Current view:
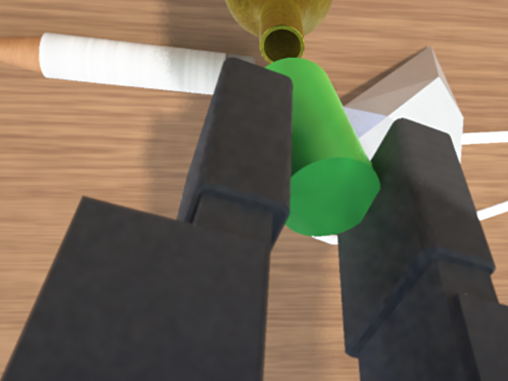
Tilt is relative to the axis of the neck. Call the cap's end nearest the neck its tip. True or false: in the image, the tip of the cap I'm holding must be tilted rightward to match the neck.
True

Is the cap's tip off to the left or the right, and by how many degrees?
The left, 9°

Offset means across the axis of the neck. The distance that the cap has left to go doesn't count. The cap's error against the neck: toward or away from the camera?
Away

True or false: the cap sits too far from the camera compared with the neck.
True

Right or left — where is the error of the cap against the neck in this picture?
Right
